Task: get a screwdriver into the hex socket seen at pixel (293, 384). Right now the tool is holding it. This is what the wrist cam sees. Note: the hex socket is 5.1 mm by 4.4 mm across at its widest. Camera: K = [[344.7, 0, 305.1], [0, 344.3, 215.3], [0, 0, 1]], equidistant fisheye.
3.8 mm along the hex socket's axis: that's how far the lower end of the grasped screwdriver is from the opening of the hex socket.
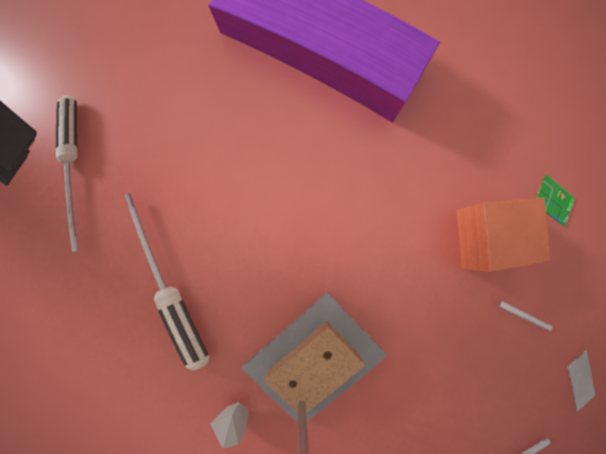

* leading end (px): (301,403)
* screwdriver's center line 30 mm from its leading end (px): (303,438)
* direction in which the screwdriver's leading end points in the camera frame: [-0.03, -0.05, 1.00]
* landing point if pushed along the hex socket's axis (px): (301,400)
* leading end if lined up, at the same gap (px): (292,387)
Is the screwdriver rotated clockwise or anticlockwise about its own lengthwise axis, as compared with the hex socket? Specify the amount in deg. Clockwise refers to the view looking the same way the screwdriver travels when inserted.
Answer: Unclear from this view: probably between 12.0 degrees clockwise and 20.0 degrees anticlockwise. A closer look or another angle would help.
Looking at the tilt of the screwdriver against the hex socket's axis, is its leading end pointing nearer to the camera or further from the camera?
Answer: nearer
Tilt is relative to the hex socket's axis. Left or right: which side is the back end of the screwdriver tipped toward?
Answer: Right
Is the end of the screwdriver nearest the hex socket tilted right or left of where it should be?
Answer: left
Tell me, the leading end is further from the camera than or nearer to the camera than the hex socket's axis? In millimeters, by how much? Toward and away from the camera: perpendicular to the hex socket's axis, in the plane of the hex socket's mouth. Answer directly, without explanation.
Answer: further, 9.2 mm
